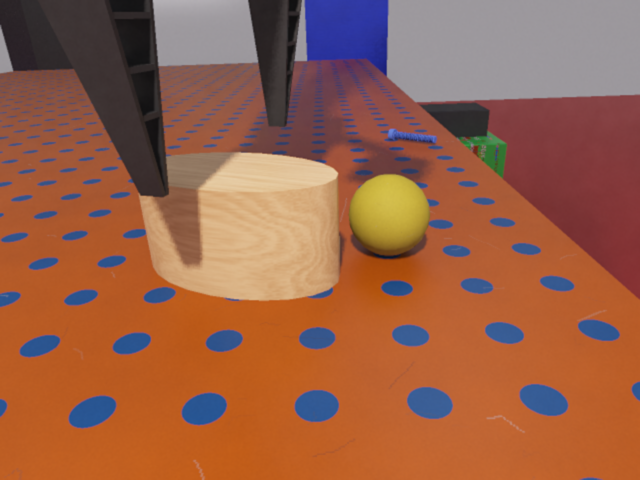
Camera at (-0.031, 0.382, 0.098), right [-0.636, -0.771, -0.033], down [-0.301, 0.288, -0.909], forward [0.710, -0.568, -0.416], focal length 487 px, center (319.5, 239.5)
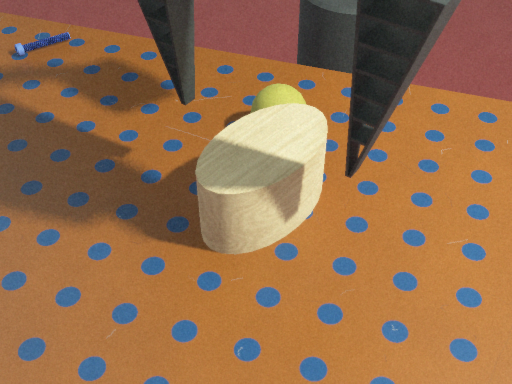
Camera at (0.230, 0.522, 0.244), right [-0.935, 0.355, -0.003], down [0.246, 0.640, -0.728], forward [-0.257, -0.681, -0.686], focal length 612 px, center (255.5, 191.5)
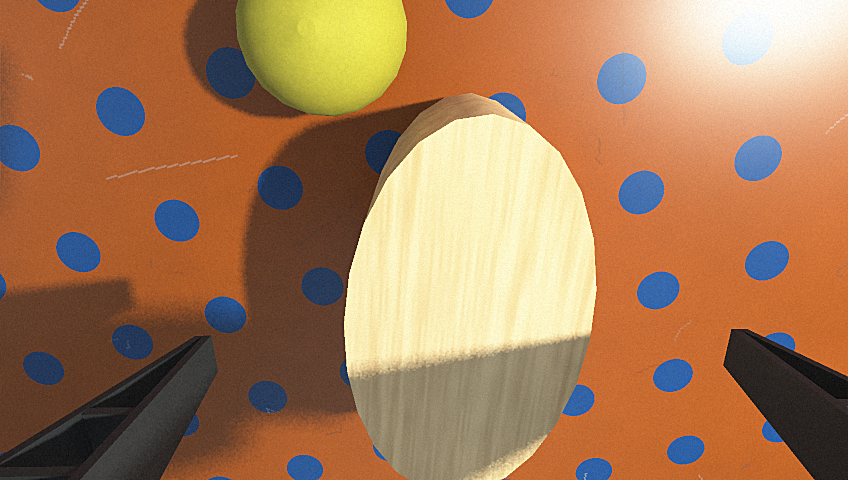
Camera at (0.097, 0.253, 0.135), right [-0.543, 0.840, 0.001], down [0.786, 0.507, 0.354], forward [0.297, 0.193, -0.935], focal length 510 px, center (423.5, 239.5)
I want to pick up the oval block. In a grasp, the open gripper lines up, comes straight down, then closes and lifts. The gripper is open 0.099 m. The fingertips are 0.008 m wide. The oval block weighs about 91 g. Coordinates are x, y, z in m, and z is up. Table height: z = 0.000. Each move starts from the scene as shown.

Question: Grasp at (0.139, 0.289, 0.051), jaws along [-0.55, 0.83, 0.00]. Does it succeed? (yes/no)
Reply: no

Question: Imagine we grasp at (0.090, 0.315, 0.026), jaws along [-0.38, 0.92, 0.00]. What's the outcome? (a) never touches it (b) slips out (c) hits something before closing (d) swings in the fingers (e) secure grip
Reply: c

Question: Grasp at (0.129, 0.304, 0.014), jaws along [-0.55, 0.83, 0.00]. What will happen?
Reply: It's held firmly, and lifts cleanly.

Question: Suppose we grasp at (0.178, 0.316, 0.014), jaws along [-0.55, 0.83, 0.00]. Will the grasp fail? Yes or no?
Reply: Yes

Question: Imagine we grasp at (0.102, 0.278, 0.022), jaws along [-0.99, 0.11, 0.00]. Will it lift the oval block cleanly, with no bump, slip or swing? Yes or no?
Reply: No

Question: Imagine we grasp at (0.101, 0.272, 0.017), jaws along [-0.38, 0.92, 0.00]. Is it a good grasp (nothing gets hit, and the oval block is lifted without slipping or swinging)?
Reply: No
